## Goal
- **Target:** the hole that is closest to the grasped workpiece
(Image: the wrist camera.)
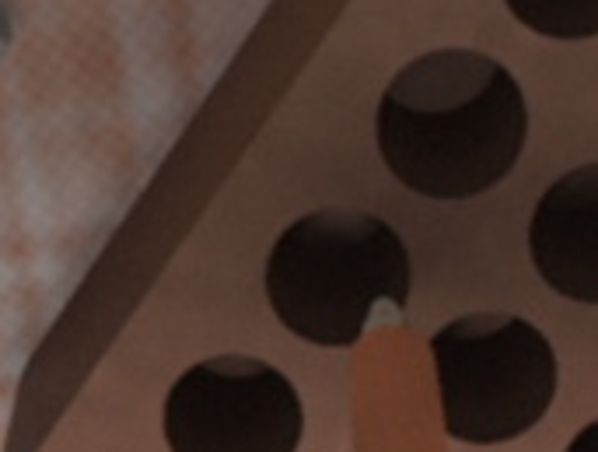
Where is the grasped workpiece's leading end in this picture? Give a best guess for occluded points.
(382, 292)
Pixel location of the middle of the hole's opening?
(338, 278)
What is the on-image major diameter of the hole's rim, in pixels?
147
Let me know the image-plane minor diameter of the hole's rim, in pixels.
140
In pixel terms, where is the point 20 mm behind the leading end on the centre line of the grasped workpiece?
(391, 370)
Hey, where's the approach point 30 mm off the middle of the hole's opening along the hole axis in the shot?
(346, 397)
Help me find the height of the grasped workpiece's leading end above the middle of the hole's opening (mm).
3.5
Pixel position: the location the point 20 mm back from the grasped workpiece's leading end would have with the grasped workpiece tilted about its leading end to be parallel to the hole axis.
(391, 370)
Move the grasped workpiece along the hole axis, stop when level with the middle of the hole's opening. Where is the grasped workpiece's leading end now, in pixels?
(380, 279)
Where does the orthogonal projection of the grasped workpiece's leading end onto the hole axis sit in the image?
(339, 291)
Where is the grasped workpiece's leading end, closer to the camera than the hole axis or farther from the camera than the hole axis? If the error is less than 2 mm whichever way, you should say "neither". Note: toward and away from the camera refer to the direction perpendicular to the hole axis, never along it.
neither
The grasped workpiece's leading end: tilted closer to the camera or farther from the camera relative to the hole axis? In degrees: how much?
0°
